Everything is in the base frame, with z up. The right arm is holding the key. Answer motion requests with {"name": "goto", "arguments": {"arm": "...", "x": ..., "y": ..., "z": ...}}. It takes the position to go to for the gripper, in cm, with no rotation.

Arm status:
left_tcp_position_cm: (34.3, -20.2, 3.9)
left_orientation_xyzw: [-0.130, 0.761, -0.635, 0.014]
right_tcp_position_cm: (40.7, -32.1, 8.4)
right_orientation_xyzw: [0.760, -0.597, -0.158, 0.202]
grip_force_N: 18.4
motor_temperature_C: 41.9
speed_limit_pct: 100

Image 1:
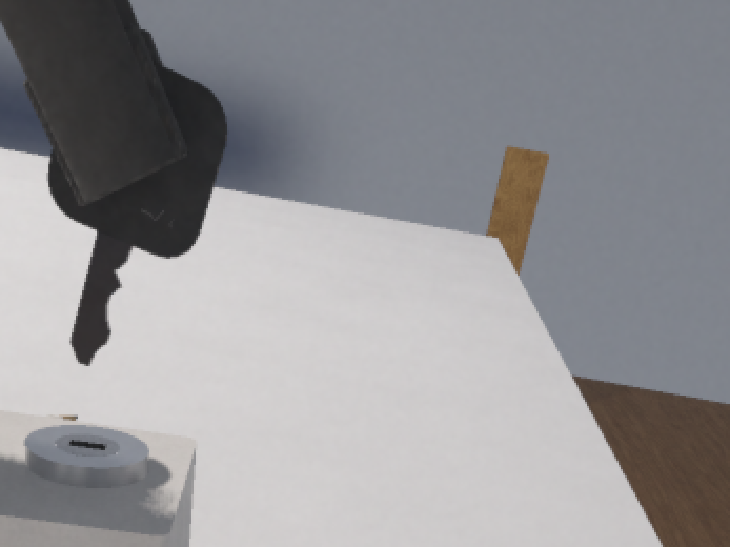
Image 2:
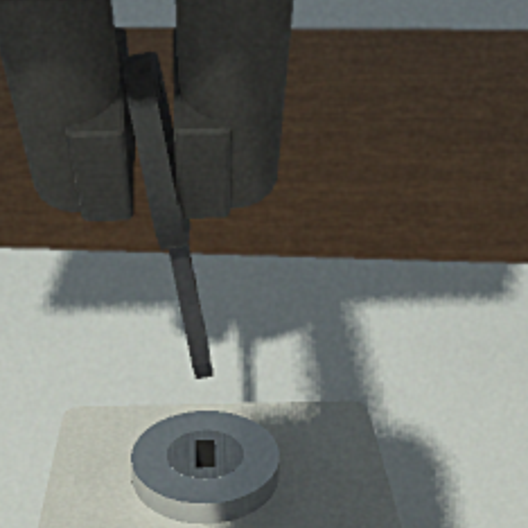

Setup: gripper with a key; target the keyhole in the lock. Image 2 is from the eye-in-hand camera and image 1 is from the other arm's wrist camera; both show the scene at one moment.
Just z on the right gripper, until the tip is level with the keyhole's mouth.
{"name": "goto", "arguments": {"arm": "right", "x": 40.7, "y": -32.1, "z": 6.9}}
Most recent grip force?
18.4 N
